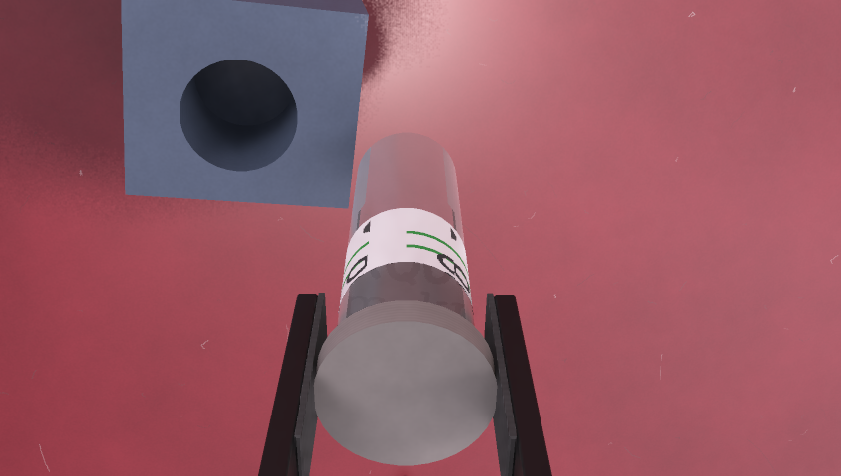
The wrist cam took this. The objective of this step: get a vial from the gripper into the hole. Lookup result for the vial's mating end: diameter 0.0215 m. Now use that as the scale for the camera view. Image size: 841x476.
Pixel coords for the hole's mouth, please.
(239, 116)
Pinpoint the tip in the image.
(406, 176)
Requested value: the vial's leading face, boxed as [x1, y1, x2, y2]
[362, 135, 451, 216]
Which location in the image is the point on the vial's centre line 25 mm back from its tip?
(406, 232)
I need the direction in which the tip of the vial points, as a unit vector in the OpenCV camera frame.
[0.00, -0.49, 0.87]
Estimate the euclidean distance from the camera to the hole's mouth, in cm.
18.3 cm
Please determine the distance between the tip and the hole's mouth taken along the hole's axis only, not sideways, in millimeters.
9
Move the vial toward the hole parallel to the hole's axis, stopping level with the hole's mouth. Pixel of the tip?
(401, 162)
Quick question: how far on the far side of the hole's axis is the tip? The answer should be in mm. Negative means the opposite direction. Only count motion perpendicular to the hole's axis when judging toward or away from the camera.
15
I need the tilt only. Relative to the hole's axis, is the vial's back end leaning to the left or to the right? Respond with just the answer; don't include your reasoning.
left
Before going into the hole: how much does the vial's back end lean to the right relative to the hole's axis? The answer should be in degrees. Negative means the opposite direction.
-8
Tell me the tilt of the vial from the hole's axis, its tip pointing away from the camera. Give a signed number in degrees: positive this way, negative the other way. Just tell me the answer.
-3
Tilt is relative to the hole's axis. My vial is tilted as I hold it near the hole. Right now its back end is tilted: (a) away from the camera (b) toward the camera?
a
